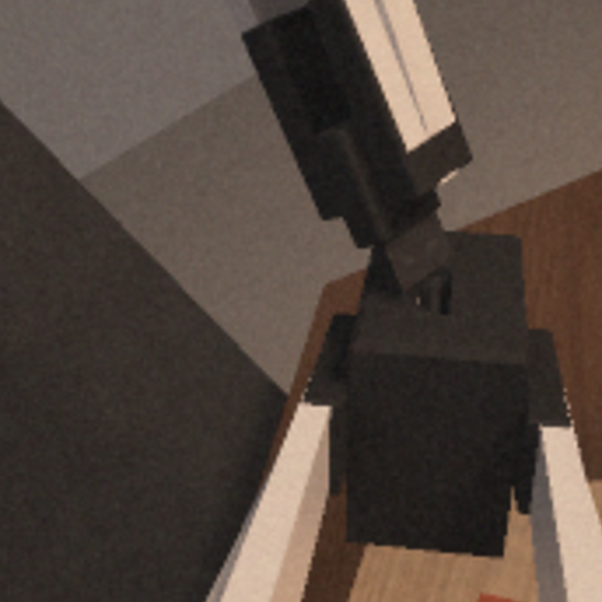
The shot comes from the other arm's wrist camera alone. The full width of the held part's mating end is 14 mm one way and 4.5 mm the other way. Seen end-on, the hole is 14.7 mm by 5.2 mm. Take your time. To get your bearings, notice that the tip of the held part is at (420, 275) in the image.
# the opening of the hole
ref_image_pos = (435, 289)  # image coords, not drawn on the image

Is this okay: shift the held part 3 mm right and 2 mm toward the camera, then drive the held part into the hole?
No. Swing the held part's back end 25 degrees right and 12 degrees toward the camera, pivoting on its tip. Roll it 34 degrees counterclockwise, as seen from its back end. Then make that move, and slide it straight in.
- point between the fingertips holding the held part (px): (397, 191)
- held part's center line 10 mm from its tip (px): (397, 222)
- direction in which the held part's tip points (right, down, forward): [0.39, 0.89, 0.25]
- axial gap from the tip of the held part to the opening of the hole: 1 mm
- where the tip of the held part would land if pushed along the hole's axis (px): (419, 283)
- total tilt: 28 degrees
